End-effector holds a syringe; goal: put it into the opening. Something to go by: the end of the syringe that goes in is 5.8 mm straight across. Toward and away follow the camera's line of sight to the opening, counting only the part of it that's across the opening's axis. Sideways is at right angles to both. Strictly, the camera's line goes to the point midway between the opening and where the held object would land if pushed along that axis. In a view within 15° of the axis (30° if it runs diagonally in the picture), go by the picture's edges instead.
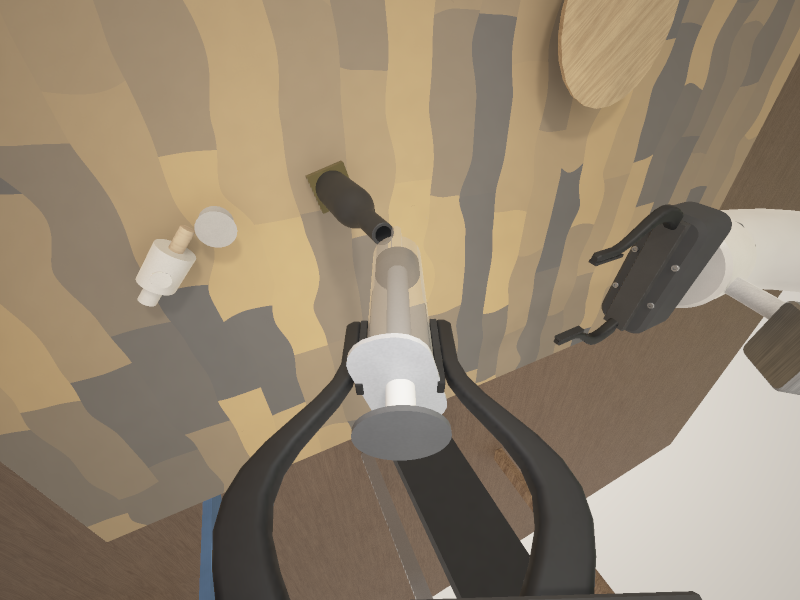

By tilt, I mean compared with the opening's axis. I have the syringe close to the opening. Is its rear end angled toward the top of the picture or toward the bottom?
Bottom
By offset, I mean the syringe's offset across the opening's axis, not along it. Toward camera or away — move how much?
3.6 mm toward the camera.
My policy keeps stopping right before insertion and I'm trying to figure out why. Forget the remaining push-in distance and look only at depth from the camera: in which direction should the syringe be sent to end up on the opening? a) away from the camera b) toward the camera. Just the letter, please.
b
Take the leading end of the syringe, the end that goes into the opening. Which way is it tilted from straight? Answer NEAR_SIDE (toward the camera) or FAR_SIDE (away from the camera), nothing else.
FAR_SIDE
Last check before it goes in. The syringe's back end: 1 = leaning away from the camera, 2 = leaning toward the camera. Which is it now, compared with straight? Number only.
2
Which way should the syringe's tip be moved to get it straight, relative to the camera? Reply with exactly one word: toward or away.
toward
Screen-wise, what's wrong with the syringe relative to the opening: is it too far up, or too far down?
It's too far up on the screen.
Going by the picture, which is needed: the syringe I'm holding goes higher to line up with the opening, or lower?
lower
